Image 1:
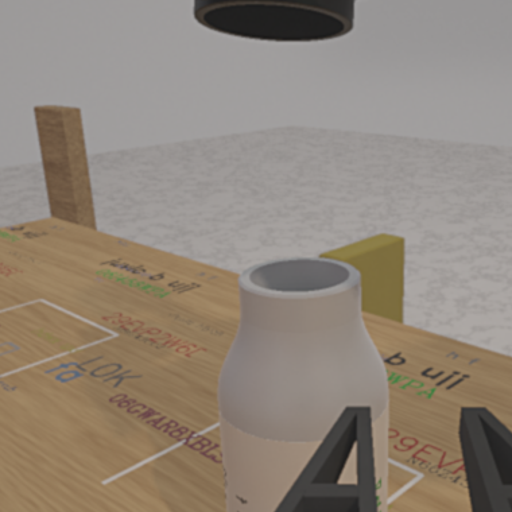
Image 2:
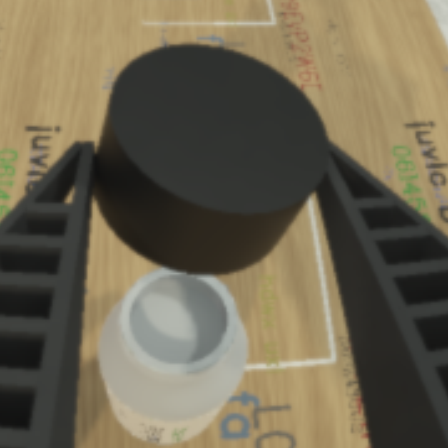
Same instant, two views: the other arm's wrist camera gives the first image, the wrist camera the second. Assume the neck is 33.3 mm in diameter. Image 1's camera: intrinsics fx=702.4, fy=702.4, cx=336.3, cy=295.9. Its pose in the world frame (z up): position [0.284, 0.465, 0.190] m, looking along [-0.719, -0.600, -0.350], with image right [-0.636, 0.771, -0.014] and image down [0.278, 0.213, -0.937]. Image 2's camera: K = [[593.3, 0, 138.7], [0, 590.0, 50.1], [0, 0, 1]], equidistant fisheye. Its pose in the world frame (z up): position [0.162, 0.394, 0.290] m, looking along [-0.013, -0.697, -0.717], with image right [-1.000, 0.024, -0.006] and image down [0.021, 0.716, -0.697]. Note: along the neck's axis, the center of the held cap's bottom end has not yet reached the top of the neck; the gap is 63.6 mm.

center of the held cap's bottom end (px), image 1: [274, 23]
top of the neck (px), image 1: [299, 274]
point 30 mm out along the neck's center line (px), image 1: [295, 163]
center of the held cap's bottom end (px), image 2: [192, 188]
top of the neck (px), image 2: [178, 318]
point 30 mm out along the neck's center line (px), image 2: [185, 279]
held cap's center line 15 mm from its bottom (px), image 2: [215, 136]
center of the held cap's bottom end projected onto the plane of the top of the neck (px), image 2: [176, 301]
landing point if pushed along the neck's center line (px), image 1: [284, 271]
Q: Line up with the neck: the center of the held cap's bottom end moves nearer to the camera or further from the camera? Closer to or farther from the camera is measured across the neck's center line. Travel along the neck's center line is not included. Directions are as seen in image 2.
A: nearer
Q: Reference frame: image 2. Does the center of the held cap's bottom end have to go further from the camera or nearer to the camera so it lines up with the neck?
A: nearer
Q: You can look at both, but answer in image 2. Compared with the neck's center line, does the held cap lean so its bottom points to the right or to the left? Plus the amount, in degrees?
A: left, 11°
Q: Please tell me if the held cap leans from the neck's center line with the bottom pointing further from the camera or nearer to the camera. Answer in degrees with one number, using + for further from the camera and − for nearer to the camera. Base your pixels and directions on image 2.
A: -8
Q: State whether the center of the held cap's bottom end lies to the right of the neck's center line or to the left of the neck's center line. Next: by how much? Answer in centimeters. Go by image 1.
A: left, 0.4 cm
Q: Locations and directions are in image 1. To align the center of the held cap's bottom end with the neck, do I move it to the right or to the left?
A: right
